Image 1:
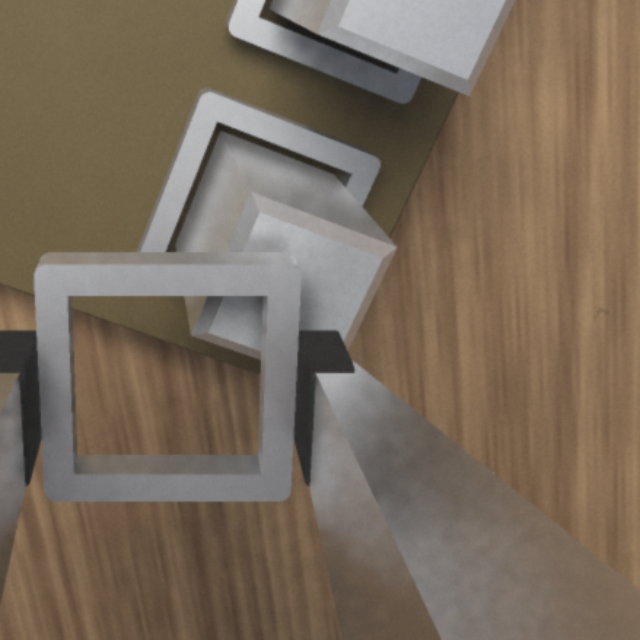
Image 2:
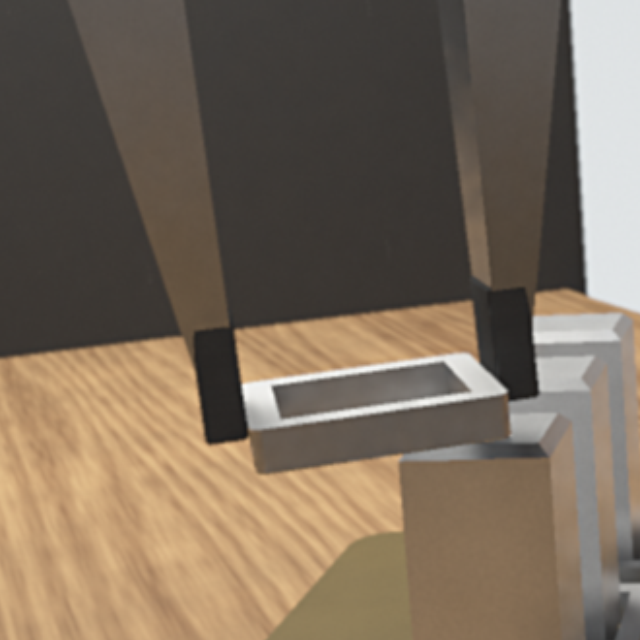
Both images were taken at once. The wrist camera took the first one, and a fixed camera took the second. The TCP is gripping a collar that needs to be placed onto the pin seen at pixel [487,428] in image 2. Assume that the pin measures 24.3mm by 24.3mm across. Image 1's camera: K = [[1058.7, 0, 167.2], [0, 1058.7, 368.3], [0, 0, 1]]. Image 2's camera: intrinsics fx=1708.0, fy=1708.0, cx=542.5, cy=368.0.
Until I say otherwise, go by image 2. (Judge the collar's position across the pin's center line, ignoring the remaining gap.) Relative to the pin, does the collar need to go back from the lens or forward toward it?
Back from the lens, 13 mm.
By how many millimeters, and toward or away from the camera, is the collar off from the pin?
13 mm toward the camera.
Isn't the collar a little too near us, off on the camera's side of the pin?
Yes
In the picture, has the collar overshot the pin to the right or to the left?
It has overshot to the left.
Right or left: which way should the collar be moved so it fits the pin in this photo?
right
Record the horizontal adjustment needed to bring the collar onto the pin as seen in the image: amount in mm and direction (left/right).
18 mm right
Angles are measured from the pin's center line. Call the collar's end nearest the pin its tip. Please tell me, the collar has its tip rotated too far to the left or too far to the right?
Too far to the right.
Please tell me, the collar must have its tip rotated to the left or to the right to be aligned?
To the left.
